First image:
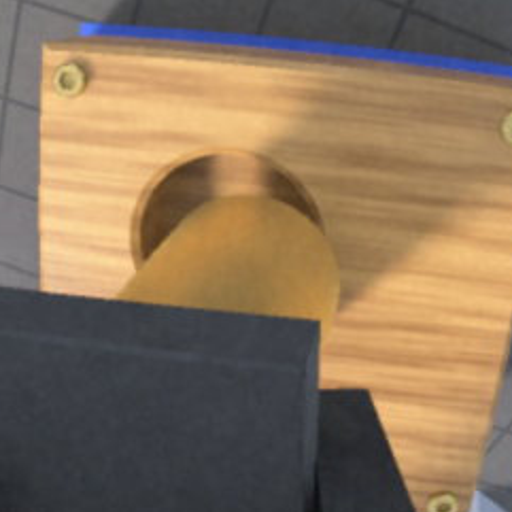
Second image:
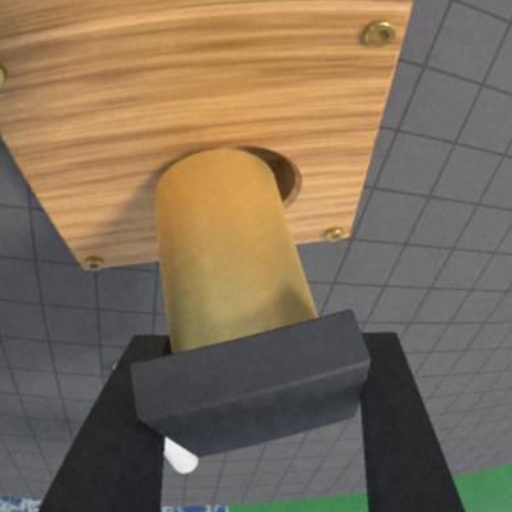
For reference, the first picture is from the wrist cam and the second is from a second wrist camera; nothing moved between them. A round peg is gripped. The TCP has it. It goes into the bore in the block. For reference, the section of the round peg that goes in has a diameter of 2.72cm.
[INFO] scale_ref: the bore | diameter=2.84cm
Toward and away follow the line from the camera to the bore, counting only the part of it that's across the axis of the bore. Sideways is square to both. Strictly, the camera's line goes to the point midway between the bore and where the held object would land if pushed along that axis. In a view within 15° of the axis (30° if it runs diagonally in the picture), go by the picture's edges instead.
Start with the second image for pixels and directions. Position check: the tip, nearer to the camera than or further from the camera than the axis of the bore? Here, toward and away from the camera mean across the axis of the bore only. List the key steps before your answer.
The second image: tip at x=214, y=189, bore at x=235, y=191
The first image: tip at x=253, y=275, bore at x=225, y=245
Let g be the gap along the axis, d the offset away from the second image's camera, and s the offset to the right in the second image
s ≈ -4.9 mm
In the second image it looks -1.0 mm out along the axis: 0.8 g + 0.59 d + 0.02 s = -1.0
In the first image it looks 1.8 mm out along the axis: 0.36 g - 0.85 d + 0.38 s = 1.8
Solving: g = 1.6 mm, d = -3.6 mm
Final answer: Nearer

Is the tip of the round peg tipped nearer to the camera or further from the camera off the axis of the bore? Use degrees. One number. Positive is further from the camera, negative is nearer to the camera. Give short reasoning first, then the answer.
If it were straight, the round peg would be seen about 53° from end-on
It's seen about 48° from end-on
Its tail end leans 53 - 48 = 5° nearer to the camera, so its tip points further from the camera
Final answer: +5

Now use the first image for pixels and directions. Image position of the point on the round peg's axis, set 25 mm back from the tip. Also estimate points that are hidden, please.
x=207, y=357

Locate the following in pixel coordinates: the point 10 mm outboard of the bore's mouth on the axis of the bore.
x=213, y=267

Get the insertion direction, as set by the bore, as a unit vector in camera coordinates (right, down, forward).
[0.10, -0.30, 0.95]

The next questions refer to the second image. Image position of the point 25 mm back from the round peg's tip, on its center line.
x=233, y=285

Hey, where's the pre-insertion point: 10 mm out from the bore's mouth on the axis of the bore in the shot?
x=240, y=227

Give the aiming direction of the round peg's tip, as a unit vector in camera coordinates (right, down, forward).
[-0.31, -0.79, 0.53]

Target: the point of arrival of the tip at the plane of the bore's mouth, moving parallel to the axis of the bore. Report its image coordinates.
x=213, y=184

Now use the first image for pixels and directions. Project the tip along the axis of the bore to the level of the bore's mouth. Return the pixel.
x=254, y=271

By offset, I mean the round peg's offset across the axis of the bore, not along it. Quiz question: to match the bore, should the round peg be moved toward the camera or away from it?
Toward it
